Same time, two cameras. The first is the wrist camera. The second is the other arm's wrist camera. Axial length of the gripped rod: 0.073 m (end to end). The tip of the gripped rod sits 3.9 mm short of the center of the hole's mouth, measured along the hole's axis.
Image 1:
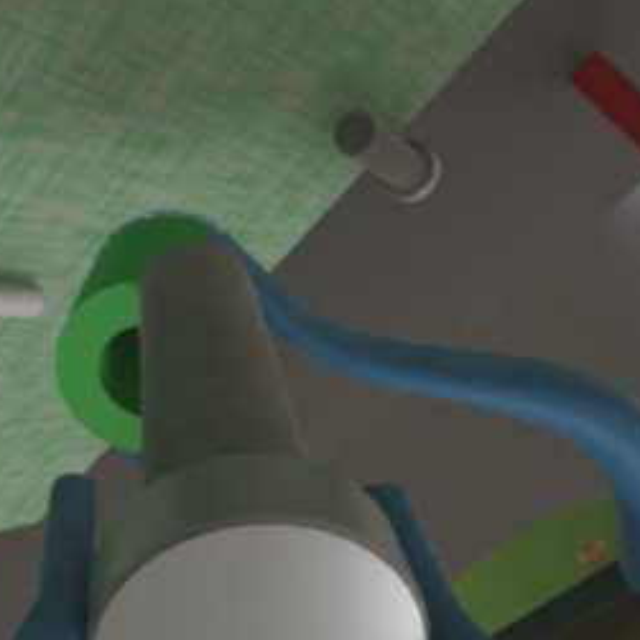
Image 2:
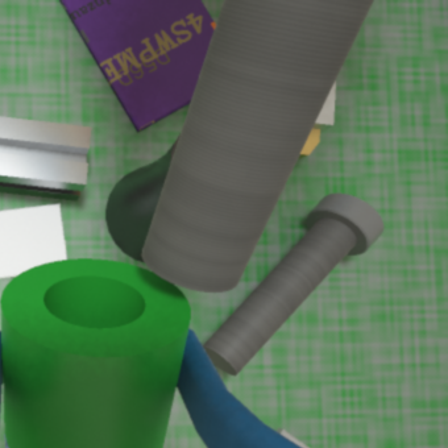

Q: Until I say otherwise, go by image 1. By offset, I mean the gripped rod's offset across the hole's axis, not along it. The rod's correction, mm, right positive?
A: -3 mm
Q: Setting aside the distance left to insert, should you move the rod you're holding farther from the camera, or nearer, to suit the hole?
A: Farther
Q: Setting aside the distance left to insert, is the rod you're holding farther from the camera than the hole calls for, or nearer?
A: Nearer
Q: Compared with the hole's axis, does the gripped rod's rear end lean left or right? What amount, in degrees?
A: 7.4° right
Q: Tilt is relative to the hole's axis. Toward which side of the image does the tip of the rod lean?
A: Left
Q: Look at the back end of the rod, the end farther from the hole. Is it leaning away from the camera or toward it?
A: Toward it
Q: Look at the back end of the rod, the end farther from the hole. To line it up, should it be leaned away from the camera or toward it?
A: Away
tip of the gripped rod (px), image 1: [195, 295]
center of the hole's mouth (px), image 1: [150, 372]
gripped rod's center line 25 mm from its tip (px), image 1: [208, 373]
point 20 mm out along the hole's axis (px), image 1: [129, 445]
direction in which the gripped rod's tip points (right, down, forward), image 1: [0.01, -0.51, 0.86]
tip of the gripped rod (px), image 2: [189, 264]
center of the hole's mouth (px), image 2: [94, 300]
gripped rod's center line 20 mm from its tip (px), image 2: [242, 134]
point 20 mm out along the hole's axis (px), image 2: [105, 167]
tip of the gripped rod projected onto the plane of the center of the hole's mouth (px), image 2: [185, 286]
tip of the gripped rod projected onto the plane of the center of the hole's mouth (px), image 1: [198, 283]
